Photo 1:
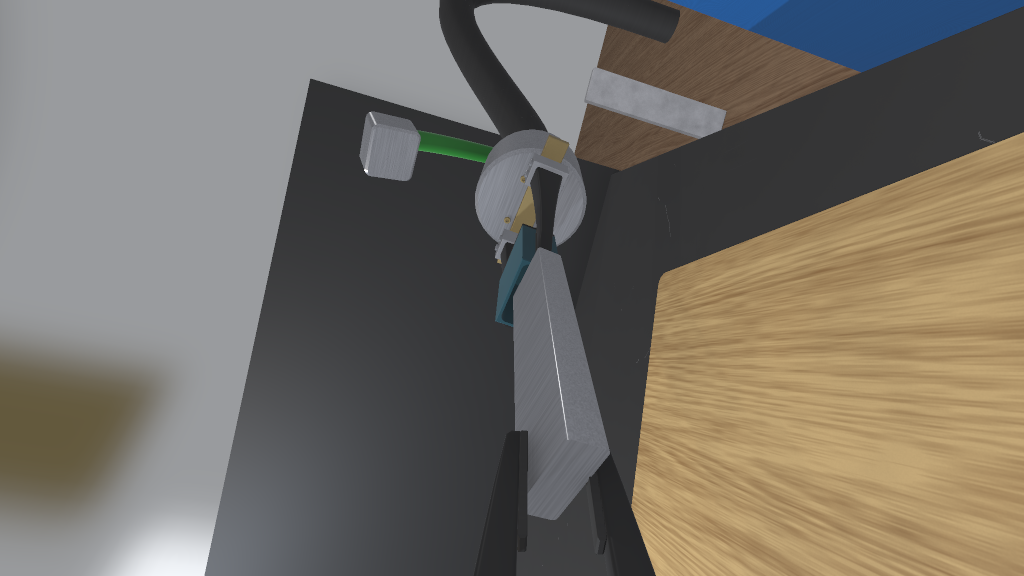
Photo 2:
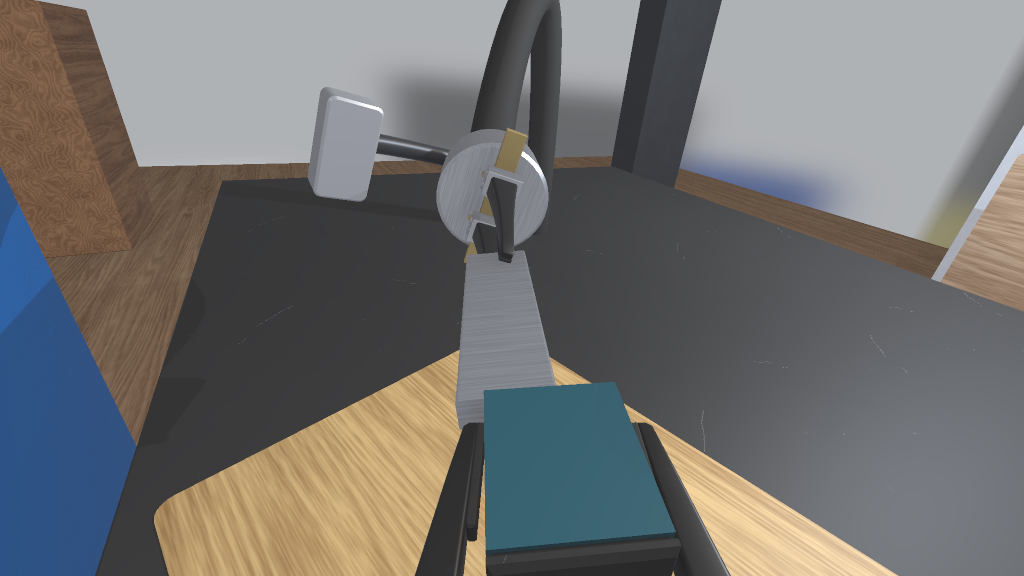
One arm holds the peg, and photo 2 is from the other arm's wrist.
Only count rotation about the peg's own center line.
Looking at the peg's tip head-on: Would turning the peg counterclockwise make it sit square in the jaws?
no
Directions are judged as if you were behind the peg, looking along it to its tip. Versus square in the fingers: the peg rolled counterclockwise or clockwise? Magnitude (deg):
23 degrees clockwise
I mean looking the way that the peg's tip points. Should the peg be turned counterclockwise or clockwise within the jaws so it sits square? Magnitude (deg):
23 degrees counterclockwise
